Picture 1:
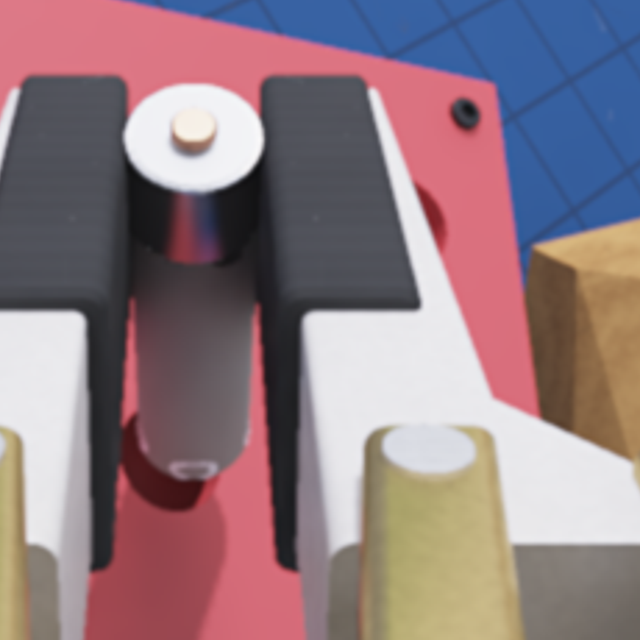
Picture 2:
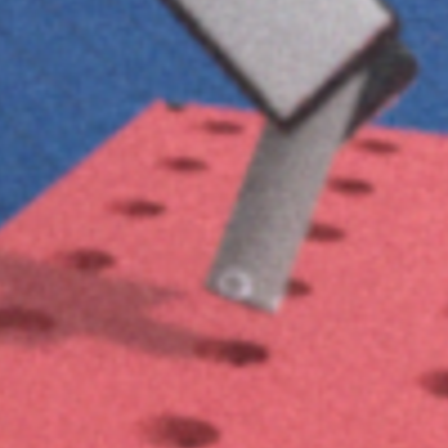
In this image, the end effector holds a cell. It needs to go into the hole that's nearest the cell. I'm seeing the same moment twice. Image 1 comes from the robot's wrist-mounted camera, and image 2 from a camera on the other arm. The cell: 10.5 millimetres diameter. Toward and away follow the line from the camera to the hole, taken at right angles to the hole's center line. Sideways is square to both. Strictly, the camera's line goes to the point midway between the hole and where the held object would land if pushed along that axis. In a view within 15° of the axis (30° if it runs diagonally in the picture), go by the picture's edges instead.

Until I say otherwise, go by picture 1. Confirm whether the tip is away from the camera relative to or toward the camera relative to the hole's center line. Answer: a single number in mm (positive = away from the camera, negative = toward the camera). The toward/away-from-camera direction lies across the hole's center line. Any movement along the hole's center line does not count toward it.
-0.5

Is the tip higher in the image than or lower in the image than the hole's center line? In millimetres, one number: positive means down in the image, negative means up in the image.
-0.7

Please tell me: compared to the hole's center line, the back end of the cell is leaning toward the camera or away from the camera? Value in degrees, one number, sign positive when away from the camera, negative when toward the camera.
-15

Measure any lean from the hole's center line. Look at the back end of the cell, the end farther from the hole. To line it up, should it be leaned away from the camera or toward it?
Away
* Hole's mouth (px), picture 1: (170, 456)
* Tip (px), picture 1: (193, 431)
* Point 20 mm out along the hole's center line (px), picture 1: (268, 389)
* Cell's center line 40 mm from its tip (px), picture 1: (193, 167)
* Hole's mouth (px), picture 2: (231, 351)
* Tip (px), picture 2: (237, 302)
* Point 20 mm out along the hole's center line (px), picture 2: (241, 208)
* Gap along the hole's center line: 6.8 mm
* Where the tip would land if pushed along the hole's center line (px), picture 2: (234, 350)
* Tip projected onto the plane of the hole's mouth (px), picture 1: (162, 452)

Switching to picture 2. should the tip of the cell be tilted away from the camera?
yes

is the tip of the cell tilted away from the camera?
no

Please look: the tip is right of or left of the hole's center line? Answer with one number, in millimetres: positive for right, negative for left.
+0.4
